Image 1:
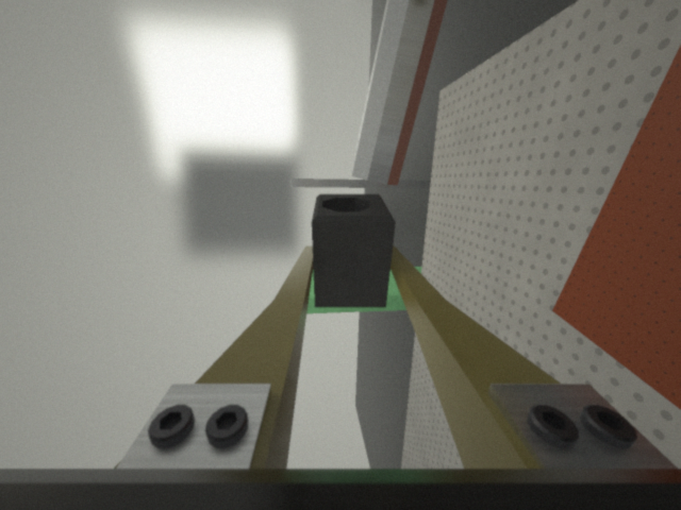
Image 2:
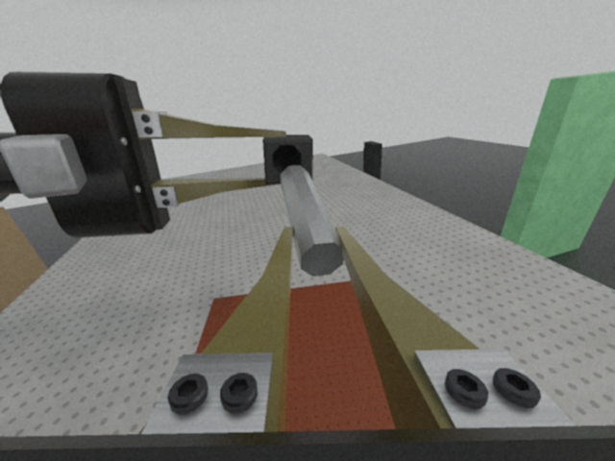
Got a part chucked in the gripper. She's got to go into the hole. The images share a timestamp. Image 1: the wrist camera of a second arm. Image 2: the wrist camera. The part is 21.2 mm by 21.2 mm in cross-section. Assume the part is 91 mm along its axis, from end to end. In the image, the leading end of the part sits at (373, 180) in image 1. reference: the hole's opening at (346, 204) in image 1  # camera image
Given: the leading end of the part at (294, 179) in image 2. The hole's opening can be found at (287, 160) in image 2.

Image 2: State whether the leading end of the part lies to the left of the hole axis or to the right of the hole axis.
Right
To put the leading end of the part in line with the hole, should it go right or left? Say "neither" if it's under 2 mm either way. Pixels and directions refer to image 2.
Left
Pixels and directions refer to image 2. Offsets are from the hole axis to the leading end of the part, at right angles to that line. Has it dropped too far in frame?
Yes
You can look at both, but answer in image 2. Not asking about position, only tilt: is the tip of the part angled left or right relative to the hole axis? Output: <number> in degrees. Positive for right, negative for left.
-6.7
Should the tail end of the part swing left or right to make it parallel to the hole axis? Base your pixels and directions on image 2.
Left
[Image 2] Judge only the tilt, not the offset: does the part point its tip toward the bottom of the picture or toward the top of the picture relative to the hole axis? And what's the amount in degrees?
11.1° up
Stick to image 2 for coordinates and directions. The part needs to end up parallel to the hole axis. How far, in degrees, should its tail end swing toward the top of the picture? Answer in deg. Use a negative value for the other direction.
+11.1
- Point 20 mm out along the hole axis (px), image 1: (347, 158)
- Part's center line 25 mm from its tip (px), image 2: (299, 194)
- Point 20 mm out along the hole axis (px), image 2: (287, 165)
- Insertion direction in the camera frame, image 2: [-0.06, -0.43, 0.90]
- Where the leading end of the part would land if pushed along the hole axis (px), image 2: (294, 176)
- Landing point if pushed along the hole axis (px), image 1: (371, 200)
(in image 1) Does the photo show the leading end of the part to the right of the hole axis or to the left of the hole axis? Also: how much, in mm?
11.9 mm right
